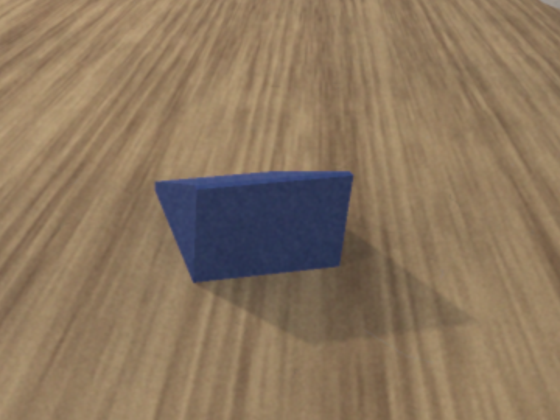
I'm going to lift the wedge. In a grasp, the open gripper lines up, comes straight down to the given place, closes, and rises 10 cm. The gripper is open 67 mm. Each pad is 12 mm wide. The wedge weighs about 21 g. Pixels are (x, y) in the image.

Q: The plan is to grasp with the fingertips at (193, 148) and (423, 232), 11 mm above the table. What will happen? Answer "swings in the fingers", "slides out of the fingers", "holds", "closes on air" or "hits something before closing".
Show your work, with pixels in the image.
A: Way in: clear.
The fingers overlap it by 11 mm from their tips.
They meet a corner or a slope.
That's too steep for friction to hold.
Answer: slides out of the fingers
